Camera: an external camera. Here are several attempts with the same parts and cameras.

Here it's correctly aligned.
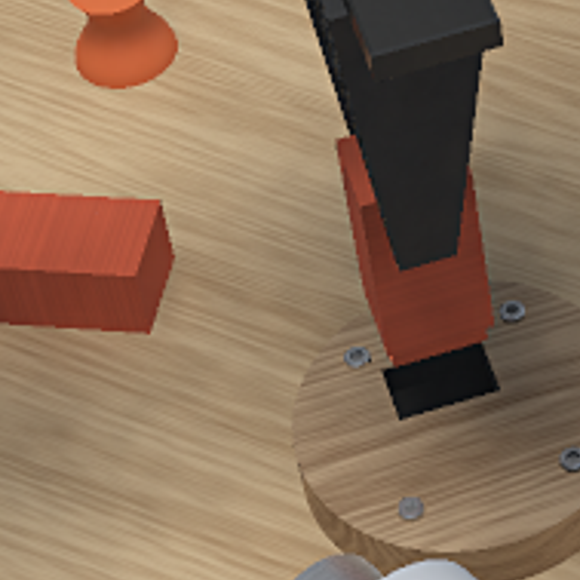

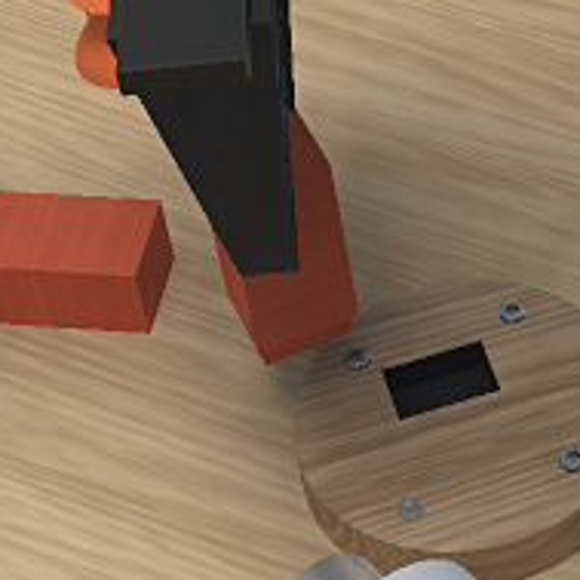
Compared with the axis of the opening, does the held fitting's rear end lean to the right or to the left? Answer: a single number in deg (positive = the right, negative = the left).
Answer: 0

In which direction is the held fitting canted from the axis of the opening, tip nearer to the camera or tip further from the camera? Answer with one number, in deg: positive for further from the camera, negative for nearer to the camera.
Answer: -1

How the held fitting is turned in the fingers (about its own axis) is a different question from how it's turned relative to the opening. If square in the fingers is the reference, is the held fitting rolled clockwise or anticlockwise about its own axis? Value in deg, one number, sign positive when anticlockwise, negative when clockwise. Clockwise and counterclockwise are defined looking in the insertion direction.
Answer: +22

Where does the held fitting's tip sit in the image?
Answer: [298, 330]

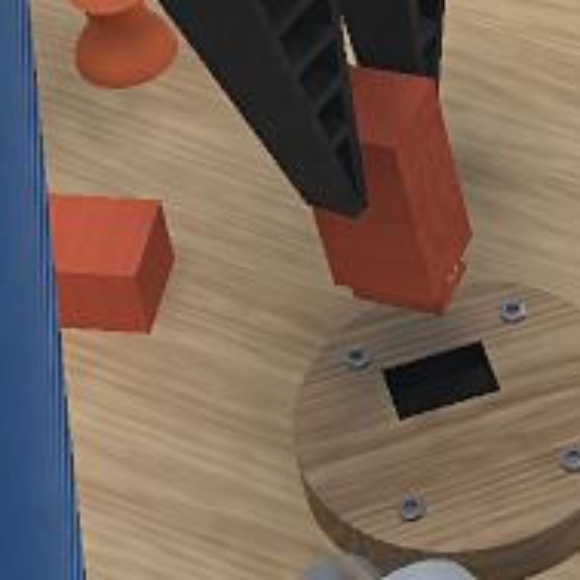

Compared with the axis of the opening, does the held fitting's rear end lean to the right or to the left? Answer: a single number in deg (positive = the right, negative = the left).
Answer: -4

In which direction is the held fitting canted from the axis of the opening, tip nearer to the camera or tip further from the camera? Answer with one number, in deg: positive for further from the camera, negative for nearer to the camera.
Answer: -1

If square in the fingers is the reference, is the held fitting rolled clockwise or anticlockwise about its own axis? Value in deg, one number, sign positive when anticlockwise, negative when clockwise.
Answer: +8

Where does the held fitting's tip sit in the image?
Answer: [410, 285]
